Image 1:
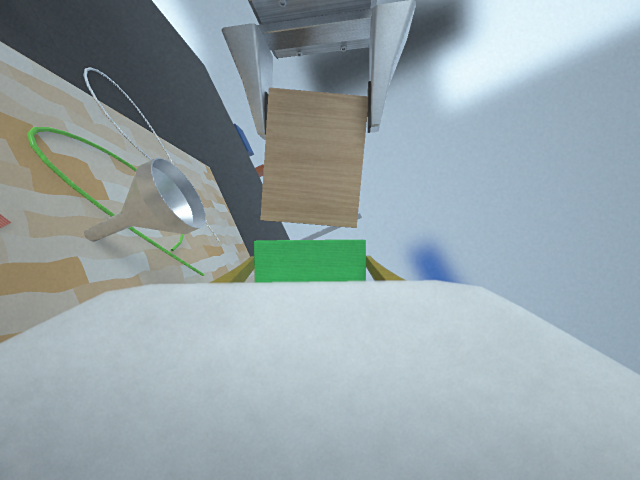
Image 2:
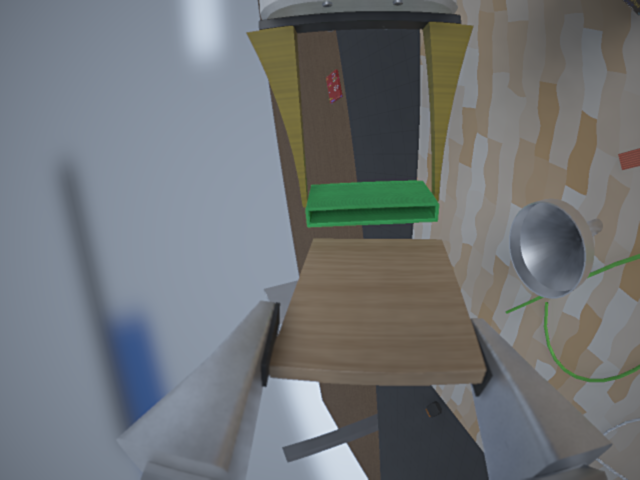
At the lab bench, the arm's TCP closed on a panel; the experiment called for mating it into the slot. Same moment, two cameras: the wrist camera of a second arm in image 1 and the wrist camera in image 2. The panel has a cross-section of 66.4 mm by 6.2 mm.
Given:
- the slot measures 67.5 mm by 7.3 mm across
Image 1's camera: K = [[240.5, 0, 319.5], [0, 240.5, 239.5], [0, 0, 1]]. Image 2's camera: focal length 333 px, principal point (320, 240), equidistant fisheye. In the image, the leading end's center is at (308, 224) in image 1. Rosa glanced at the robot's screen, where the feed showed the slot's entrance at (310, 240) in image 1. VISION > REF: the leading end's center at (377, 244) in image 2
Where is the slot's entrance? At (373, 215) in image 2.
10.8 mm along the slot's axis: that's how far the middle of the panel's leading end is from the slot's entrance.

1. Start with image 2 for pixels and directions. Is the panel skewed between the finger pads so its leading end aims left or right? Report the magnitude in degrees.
Right, 6°
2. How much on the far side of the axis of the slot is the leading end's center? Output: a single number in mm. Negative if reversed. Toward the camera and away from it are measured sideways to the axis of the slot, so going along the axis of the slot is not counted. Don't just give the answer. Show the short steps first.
Image 2: leading end at (377, 244), slot at (373, 215)
Image 1: leading end at (308, 224), slot at (310, 240)
Let g be the gap along the axis, d the offset away from image 2's camera, and s the offset to the right in image 2
s ≈ -1.0 mm
In image 2 it looks 15.0 mm out along the axis: 0.42 g + 0.91 d + 0.01 s = 15.0
In image 1 it looks 11.3 mm out along the axis: 1.0 g + 0.04 d - 0.01 s = 11.3
Solving: g = 10.8 mm, d = 11.5 mm
Final answer: +11.5
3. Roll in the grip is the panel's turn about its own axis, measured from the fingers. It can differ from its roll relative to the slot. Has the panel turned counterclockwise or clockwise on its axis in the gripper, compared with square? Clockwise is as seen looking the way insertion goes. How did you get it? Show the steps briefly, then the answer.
Across its leading end, its midline runs from (313, 243) to (441, 244)
Square in the fingers, that would run from (313, 234) to (439, 253)
So it's rolled about 9° counterclockwise
Final answer: Counterclockwise
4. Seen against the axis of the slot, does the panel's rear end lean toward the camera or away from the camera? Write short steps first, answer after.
Leading end at (377, 244)
50 mm back along its center line: (377, 303)
If it were straight, that would be at (389, 307)
The difference has a component of 5.5 px toward the camera
At about 1.95 px/mm, that's 5.5 / 1.95 = 2.8 mm
Its rear end leans asin(2.8 / 50) = 3° that way, so its leading end points away from the camera
Final answer: Toward
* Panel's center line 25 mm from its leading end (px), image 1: (311, 188)
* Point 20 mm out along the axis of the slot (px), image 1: (309, 209)
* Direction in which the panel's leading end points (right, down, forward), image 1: [-0.08, 0.99, 0.08]
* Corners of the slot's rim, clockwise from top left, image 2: (309, 211), (436, 206), (435, 219), (310, 224)
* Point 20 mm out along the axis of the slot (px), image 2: (377, 232)
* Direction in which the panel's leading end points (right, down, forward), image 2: [0.15, -0.45, 0.88]
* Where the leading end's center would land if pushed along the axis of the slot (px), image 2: (375, 234)
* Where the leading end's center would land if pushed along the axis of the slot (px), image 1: (309, 239)
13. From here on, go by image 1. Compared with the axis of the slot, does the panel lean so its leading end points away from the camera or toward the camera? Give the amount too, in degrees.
Away, 2°
